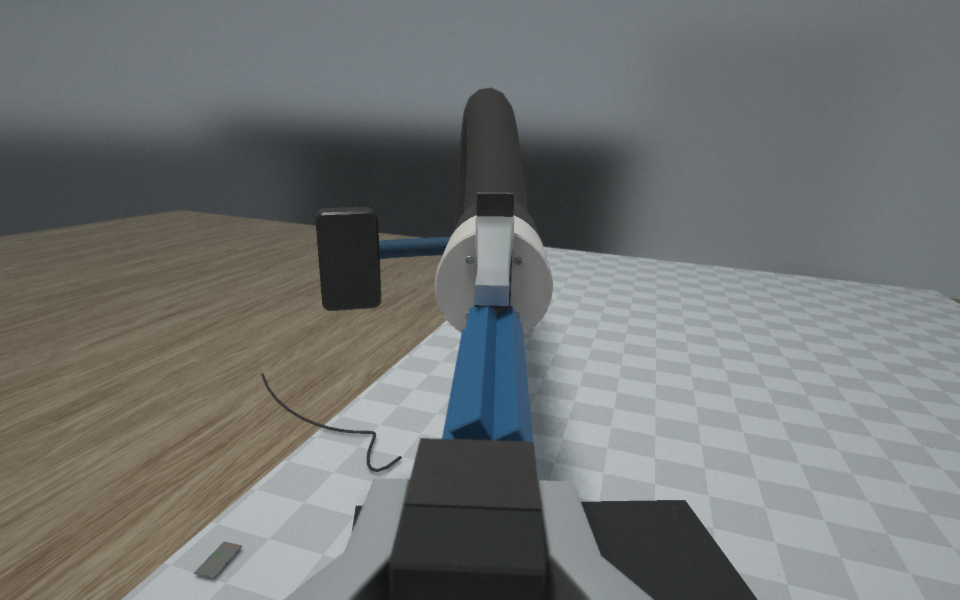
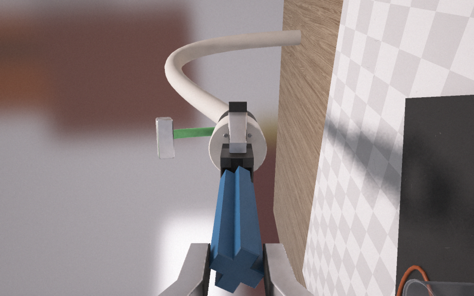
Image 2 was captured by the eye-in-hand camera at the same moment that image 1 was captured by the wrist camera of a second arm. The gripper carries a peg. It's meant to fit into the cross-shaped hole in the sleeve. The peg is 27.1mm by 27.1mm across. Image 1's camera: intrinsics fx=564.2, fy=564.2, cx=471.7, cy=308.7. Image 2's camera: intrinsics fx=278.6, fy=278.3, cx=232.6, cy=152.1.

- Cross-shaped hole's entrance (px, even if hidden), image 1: (476, 486)
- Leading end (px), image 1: (485, 459)
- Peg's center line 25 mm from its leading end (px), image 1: (487, 417)
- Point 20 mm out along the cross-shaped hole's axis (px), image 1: (479, 446)
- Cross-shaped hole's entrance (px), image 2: (236, 173)
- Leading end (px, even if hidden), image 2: (236, 180)
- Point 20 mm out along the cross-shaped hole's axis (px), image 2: (236, 181)
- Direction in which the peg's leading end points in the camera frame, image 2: [0.01, -0.31, 0.95]
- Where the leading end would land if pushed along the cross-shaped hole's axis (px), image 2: (236, 175)
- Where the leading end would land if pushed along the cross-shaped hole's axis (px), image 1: (484, 486)
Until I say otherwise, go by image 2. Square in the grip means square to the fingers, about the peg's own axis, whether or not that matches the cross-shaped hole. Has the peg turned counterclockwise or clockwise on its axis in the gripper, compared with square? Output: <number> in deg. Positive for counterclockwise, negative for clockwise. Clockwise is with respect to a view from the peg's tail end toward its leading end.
-29
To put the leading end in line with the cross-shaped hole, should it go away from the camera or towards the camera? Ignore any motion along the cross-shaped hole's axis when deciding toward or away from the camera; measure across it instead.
Towards
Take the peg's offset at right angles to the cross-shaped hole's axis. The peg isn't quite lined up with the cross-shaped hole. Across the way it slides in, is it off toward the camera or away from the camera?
away
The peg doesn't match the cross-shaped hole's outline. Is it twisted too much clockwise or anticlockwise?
clockwise
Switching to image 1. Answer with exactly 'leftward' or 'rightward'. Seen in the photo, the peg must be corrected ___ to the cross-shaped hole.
leftward
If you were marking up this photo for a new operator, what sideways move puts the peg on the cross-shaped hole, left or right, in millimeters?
Left, 2.2 mm
